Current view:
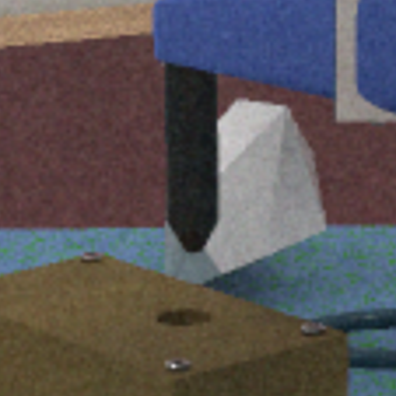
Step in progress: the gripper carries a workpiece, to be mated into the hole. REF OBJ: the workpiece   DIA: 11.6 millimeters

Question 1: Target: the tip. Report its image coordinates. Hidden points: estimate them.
(193, 250)

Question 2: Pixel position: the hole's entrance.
(185, 316)

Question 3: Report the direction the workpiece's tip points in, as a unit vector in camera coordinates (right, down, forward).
[0.08, 0.91, 0.41]

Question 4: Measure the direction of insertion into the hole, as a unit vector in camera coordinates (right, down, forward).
[0.08, 0.91, 0.41]

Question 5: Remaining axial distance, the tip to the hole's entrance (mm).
17 mm

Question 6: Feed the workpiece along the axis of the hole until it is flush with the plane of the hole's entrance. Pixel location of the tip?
(195, 323)

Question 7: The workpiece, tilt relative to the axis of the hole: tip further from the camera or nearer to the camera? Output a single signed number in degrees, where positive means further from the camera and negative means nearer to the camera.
0

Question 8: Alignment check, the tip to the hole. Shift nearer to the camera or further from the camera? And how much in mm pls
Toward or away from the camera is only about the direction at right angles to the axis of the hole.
Hard to tell from this view: probably between 3 mm further and 15 mm further. I'd look again from closer, or from another side.
